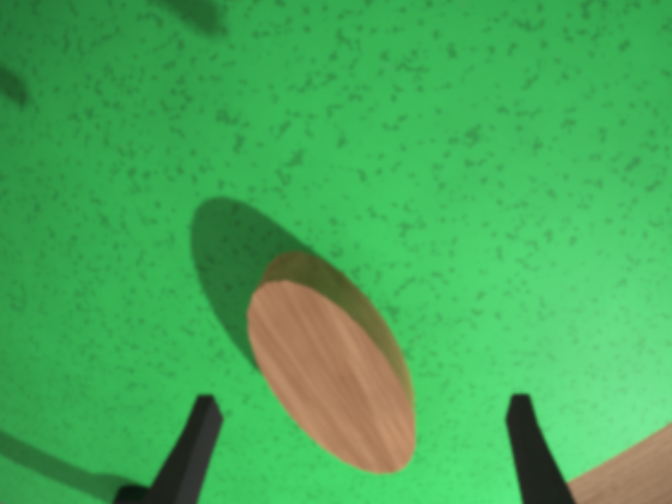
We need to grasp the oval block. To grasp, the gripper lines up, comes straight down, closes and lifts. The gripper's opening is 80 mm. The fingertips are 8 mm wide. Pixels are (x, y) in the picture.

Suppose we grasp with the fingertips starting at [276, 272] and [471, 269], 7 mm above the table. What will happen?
A finger hits the oval block on the way in.
